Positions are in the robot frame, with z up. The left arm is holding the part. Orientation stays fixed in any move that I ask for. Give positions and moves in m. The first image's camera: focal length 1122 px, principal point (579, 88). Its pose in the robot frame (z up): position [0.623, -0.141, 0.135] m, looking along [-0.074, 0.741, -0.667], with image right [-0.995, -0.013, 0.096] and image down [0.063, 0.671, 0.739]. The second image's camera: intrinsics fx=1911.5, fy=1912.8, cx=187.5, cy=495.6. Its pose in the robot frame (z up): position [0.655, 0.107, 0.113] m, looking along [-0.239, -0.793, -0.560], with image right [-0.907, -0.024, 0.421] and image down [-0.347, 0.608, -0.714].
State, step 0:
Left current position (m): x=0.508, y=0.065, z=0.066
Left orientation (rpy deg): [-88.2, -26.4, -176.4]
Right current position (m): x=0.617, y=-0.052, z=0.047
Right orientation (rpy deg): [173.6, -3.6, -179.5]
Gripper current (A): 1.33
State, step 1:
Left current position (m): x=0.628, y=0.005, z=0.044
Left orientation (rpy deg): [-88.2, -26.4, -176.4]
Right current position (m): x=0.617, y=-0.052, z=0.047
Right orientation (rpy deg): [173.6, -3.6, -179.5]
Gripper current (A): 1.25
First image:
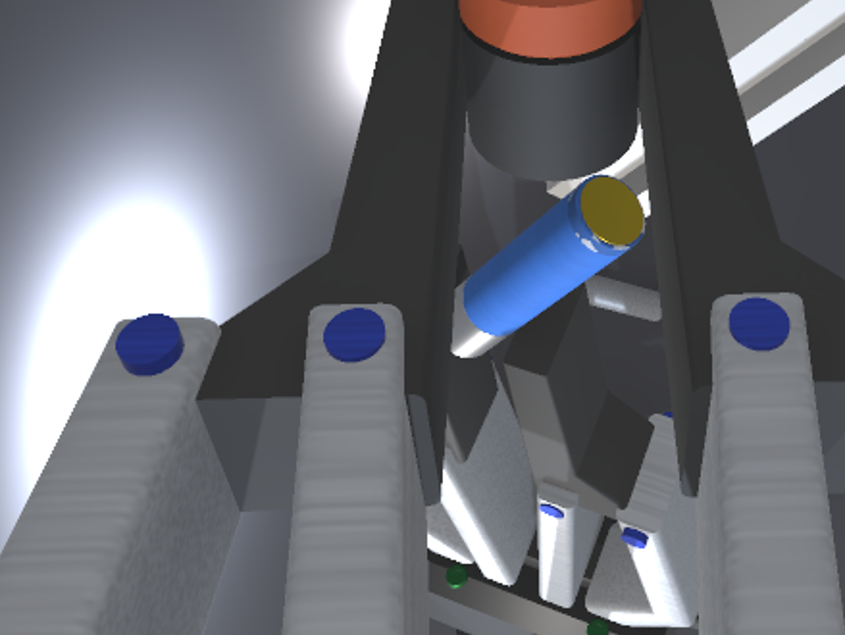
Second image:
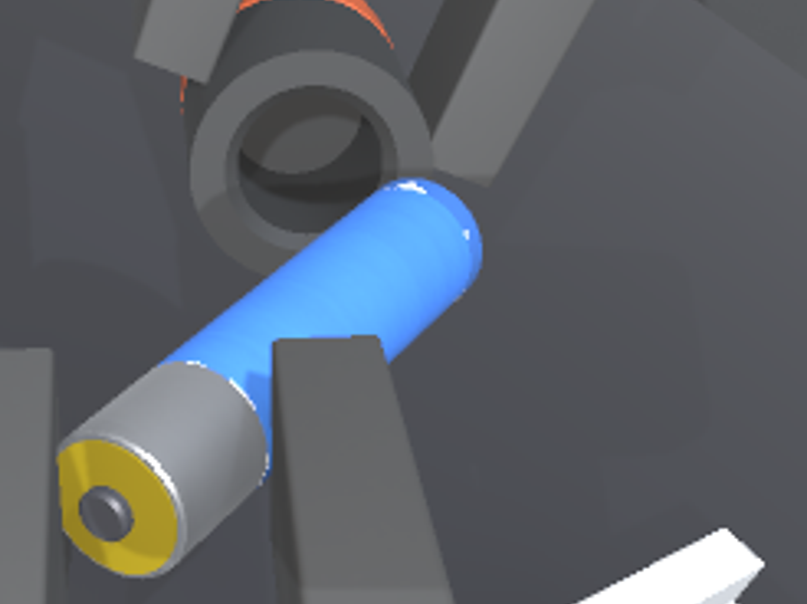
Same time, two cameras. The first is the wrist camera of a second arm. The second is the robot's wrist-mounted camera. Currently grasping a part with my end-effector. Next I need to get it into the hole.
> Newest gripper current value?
1.25 A

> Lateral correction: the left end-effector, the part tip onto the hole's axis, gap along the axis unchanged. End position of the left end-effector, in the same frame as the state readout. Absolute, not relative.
x=0.635, y=0.005, z=0.042

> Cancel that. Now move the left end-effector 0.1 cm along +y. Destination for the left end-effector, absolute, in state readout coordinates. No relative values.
x=0.628, y=0.006, z=0.044
